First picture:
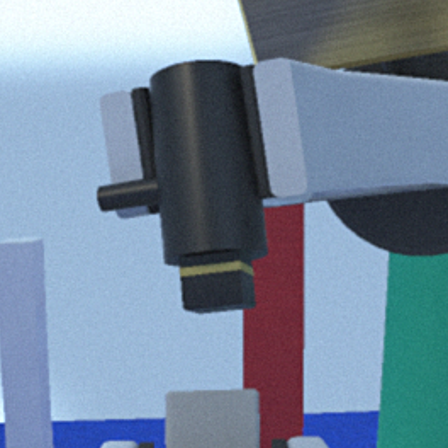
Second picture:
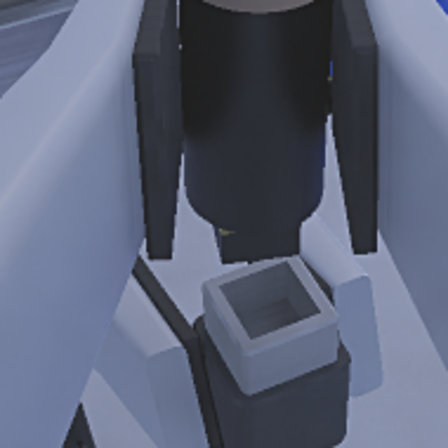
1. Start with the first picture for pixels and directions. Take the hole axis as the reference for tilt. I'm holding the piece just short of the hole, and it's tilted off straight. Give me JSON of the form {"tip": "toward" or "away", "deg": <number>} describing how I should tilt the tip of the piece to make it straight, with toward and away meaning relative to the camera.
{"tip": "toward", "deg": 4}

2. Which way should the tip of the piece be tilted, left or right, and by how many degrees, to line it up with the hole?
Left, 4 degrees

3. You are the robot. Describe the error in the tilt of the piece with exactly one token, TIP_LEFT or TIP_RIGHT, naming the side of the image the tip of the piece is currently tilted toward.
TIP_RIGHT

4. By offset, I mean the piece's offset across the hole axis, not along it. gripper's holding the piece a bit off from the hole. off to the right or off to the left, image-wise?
to the right

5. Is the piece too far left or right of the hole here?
right

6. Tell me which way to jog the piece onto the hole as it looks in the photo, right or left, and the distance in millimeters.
Left, 1 millimeter
